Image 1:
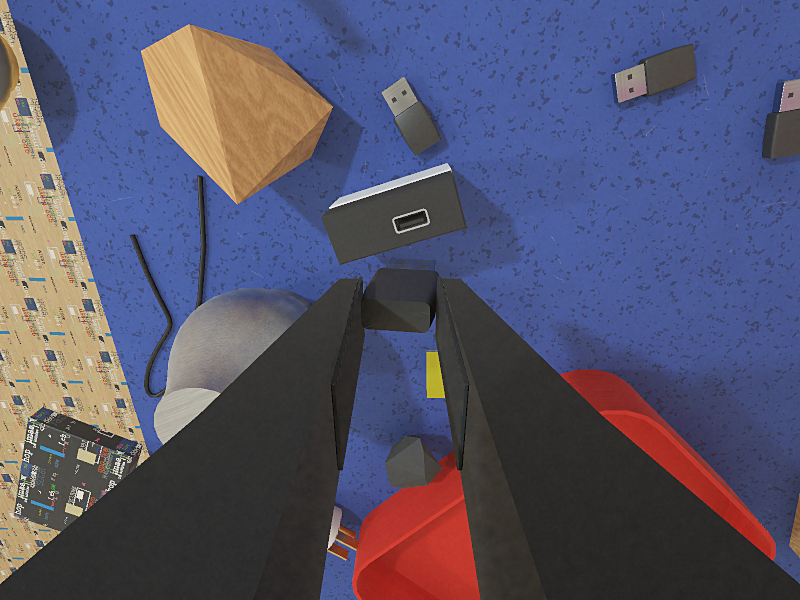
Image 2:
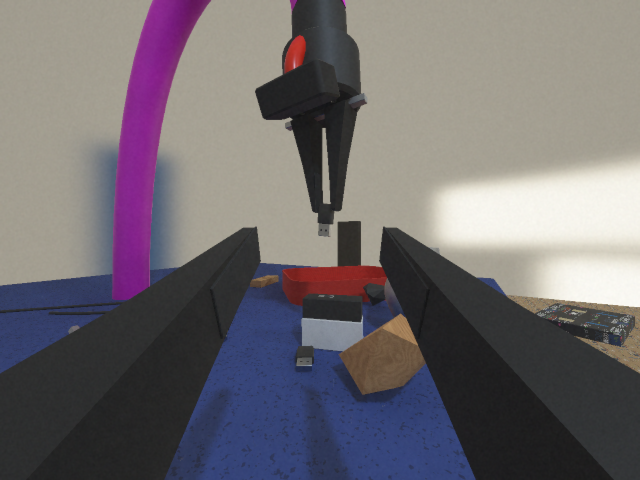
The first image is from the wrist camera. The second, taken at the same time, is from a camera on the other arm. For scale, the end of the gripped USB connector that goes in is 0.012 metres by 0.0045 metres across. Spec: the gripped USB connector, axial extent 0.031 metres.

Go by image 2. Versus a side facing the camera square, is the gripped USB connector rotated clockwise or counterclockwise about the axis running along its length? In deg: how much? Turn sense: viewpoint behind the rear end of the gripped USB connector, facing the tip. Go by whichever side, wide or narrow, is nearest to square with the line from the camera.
Unclear from this view: somewhere between 41 deg clockwise and 3 deg clockwise. A closer look or another angle would help.

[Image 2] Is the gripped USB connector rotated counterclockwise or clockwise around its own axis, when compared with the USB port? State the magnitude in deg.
Clockwise, 18 deg

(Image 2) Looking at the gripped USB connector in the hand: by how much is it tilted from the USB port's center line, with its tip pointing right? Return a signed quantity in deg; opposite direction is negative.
-5

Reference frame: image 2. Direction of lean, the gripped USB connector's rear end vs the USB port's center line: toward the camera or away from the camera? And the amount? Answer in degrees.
Toward, 3 deg

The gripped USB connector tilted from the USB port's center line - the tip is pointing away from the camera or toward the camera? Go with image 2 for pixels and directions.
Away

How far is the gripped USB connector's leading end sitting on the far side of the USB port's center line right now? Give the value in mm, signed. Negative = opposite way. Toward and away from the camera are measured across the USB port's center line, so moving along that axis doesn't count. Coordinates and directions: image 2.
0

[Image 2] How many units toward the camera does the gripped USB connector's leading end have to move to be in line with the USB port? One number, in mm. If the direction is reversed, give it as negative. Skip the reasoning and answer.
0
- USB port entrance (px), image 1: (411, 221)
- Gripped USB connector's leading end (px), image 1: (413, 267)
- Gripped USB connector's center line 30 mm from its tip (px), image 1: (395, 314)
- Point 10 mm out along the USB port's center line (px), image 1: (410, 227)
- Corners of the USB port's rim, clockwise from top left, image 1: (393, 219), (424, 210), (428, 222), (397, 232)
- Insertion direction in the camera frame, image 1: [0.04, -0.39, 0.92]
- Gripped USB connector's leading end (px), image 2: (324, 236)
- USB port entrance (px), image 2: (326, 296)
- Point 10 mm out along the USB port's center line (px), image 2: (326, 285)
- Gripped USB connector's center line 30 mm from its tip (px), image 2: (326, 204)
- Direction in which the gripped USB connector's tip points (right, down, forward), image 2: [-0.08, 0.99, 0.06]
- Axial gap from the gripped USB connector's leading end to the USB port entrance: 58 mm
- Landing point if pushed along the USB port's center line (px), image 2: (324, 296)
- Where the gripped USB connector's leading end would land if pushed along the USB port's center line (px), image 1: (415, 220)

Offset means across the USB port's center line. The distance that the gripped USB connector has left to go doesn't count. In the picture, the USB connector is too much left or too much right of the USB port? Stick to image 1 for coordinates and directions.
Too much right
